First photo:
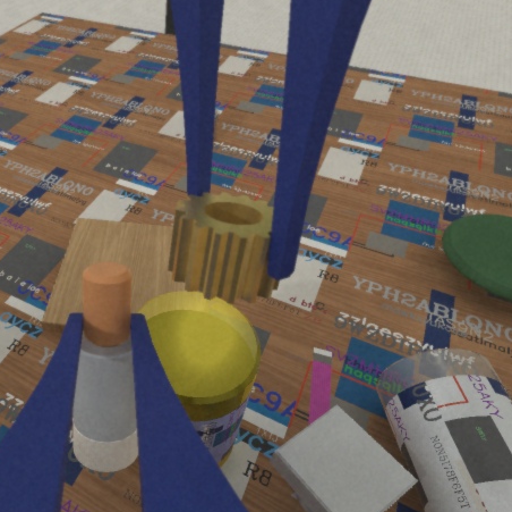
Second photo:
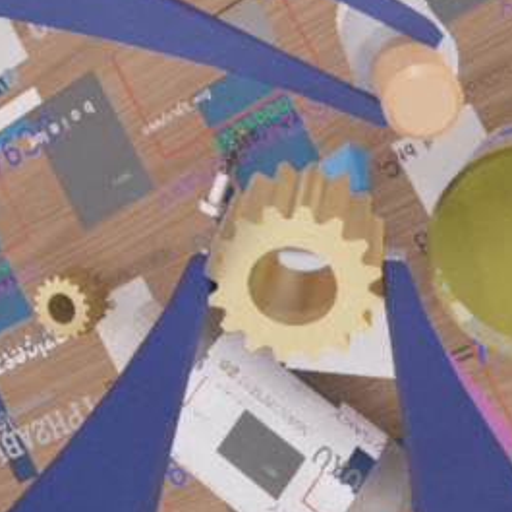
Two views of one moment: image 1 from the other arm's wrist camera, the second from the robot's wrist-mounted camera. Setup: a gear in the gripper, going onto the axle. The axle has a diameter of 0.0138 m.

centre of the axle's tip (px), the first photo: (107, 268)
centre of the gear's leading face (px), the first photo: (221, 273)
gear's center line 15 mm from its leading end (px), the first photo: (231, 221)
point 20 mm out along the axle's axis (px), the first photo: (107, 198)
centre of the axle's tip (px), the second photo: (424, 105)
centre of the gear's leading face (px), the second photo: (303, 234)
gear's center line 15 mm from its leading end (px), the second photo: (294, 279)
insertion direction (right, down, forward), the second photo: [-0.02, -0.36, 0.93]
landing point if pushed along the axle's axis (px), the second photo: (303, 229)
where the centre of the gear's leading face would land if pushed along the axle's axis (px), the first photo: (221, 280)

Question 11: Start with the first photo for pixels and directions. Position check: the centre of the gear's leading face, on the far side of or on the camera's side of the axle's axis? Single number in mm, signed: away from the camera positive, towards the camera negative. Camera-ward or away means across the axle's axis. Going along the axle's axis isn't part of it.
-3.9

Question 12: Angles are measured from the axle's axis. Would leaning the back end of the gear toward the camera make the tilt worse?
Yes

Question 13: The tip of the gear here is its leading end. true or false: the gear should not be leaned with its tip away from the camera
true

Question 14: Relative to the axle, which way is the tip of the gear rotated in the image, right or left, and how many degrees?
Left, 4 degrees

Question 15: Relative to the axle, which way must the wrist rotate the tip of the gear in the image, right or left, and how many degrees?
Right, 4 degrees

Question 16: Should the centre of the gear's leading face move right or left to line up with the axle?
left

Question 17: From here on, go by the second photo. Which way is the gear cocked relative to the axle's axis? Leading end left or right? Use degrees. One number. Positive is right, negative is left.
7

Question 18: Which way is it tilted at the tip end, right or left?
right
